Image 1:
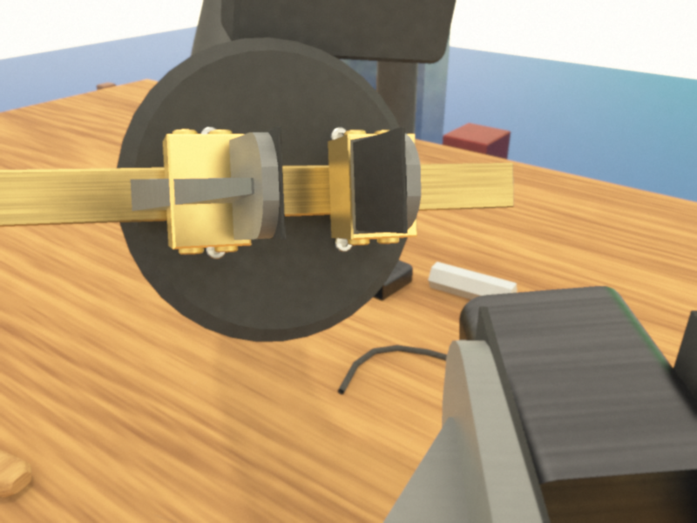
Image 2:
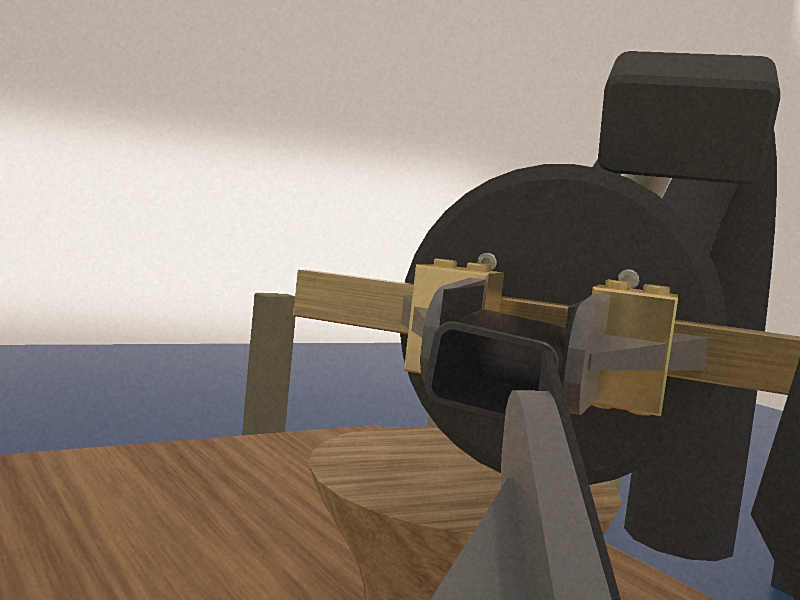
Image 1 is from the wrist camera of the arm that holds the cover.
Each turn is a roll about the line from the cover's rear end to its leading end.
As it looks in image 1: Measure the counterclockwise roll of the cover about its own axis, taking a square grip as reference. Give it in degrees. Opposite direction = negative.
5
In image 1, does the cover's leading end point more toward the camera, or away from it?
Away
